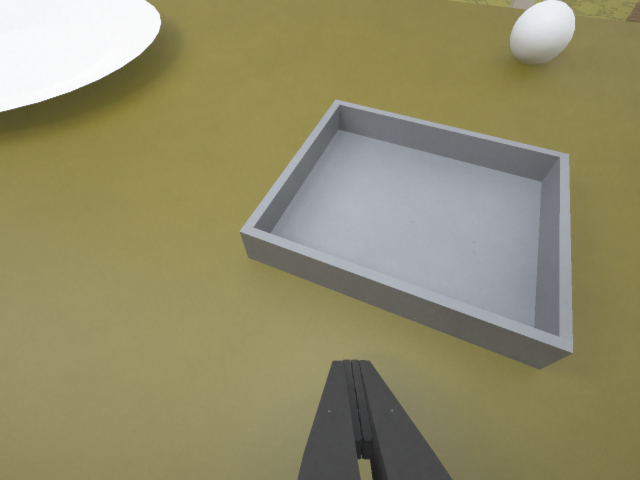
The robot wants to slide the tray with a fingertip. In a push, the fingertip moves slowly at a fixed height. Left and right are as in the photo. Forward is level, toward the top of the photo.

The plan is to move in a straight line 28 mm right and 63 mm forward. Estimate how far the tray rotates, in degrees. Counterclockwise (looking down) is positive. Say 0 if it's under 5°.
0

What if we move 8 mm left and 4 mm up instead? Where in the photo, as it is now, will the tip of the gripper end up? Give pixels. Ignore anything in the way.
[327, 364]

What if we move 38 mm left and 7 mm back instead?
[232, 390]

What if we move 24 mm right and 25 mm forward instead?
[410, 298]

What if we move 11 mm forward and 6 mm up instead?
[349, 329]
